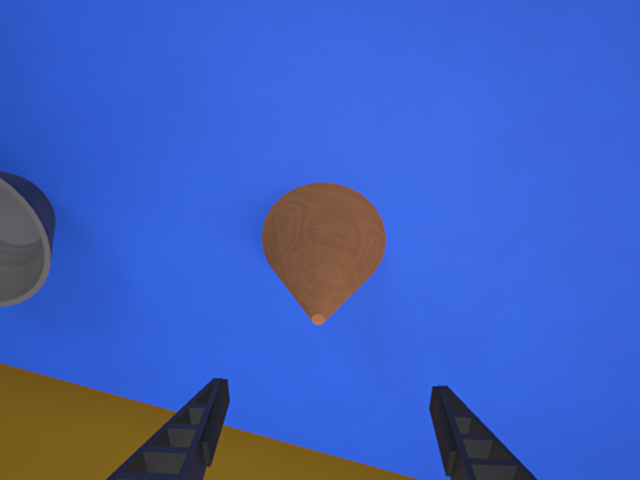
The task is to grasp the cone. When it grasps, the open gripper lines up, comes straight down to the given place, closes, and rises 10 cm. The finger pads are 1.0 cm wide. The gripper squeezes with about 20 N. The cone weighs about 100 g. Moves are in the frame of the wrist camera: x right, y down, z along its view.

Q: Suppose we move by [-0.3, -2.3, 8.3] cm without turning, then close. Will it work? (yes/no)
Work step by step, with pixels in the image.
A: Open fingertips: [255, 294] and [384, 297]
Their height above the table: 6.2 cm
Way in: clear.
The fingers overlap it by 2.5 cm from their tips.
Width at the pads: 2.7 cm
Once gripped, the pads press on it about 25° from head-on.
Weight: about 100 g
Center of mass: [322, 258], 0.3 cm horizontally from the middle of where it's gripped
The pads can hold that.
Answer: yes

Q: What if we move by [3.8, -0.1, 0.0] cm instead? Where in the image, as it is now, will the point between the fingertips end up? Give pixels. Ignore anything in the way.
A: [440, 390]

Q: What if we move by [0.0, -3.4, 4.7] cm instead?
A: [326, 281]

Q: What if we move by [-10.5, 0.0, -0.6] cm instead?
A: [9, 399]

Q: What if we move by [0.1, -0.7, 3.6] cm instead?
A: [329, 347]

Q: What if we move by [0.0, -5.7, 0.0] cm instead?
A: [329, 227]

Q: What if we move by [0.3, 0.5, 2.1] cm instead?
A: [335, 387]

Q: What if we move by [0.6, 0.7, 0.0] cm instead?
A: [348, 413]
